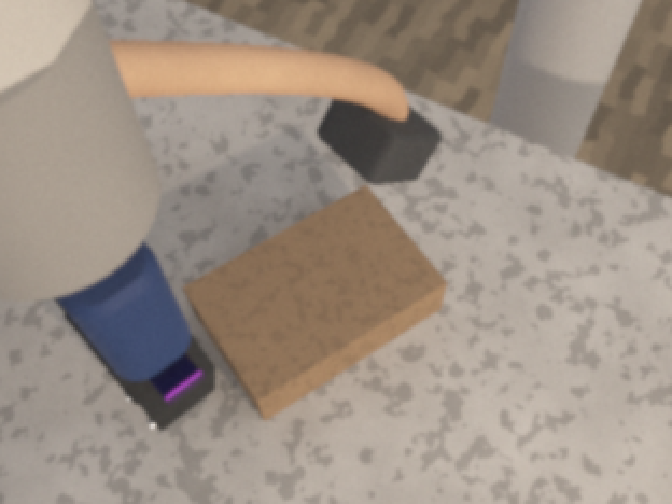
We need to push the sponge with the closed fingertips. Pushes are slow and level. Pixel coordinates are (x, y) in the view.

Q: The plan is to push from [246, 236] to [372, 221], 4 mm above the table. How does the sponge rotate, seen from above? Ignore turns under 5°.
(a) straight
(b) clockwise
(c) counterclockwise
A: b
